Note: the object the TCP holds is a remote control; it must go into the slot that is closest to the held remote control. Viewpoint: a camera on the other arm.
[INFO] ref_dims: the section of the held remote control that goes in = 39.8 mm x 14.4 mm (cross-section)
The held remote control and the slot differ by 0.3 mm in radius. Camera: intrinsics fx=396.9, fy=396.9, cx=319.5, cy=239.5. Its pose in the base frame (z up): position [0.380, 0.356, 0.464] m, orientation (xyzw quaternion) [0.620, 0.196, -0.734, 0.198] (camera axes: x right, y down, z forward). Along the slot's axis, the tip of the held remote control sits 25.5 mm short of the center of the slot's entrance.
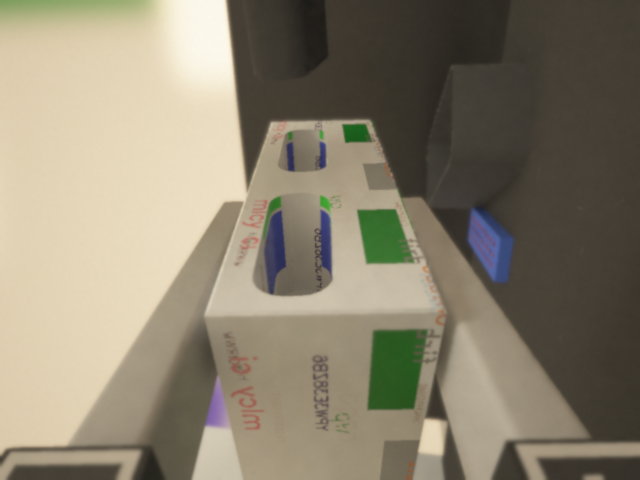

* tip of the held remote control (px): (296, 68)
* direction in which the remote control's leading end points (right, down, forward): [0.08, 0.86, 0.51]
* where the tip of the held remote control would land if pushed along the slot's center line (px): (300, 156)
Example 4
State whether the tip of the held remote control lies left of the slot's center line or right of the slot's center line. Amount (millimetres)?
1.4 mm left
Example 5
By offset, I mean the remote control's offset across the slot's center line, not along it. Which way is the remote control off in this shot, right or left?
It's off to the left.
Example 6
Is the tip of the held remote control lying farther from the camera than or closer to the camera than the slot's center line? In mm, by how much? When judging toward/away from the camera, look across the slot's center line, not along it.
7.5 mm closer
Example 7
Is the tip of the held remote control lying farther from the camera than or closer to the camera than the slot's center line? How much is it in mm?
7.5 mm closer
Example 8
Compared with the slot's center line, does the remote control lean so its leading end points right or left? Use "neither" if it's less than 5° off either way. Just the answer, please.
neither
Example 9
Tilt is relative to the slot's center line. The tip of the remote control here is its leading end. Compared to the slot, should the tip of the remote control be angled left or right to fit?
Left.
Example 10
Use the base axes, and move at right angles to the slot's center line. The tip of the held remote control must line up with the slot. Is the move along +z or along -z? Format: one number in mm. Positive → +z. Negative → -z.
0.1
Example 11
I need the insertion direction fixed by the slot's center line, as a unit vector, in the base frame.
[0.00, -1.00, 0.03]
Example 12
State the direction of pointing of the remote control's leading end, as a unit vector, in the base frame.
[0.02, -1.00, -0.04]
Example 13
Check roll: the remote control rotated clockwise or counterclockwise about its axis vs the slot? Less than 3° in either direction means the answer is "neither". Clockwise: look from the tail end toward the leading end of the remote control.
clockwise
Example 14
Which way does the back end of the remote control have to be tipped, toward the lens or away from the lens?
Toward the lens
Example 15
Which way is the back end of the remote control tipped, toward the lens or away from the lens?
Away from the lens
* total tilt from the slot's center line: 4°
